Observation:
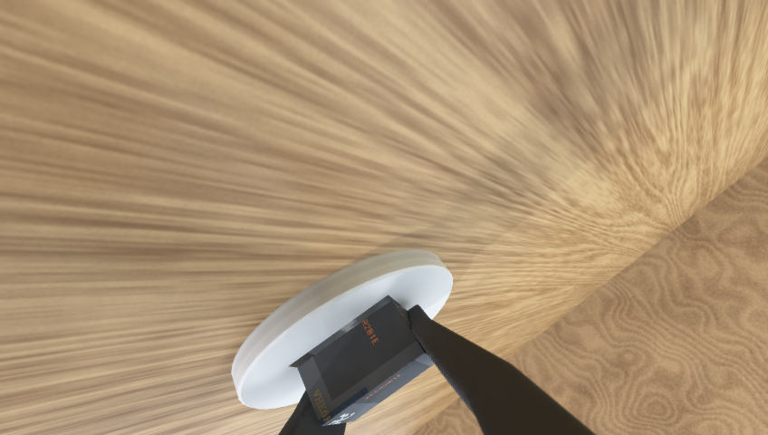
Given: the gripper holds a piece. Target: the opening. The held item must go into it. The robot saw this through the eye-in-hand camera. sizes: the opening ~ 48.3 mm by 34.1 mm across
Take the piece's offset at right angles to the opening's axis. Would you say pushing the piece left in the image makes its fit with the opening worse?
No
